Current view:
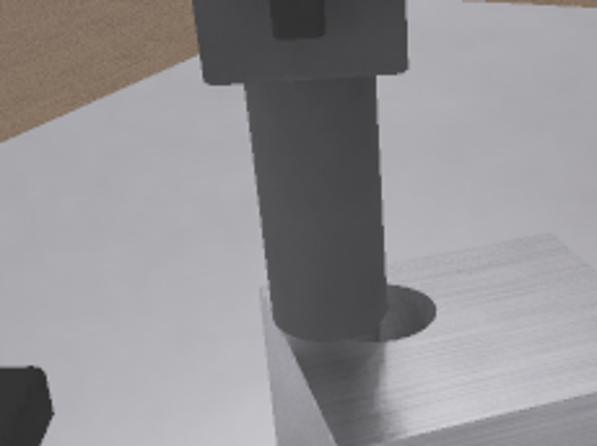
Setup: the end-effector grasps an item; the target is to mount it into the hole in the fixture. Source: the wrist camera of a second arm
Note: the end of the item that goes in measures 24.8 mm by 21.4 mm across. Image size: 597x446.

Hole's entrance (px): (377, 311)
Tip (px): (330, 309)
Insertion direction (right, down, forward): [0.04, 0.89, 0.46]
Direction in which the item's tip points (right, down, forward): [0.04, 0.86, 0.51]
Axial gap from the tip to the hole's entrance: 5.2 mm
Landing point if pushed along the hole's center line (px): (331, 333)
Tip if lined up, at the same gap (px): (376, 288)
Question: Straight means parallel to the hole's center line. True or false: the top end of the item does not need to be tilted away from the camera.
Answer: False
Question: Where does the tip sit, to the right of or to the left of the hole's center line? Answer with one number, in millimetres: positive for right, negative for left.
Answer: -9.0
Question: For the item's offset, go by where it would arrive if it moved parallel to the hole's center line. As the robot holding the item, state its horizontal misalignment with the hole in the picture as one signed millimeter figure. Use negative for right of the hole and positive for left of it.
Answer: +9.0 mm
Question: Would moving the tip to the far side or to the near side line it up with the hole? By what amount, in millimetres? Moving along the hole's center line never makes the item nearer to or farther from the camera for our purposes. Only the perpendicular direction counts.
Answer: 7.1 mm to the far side
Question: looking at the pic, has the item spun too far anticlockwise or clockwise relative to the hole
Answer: clockwise
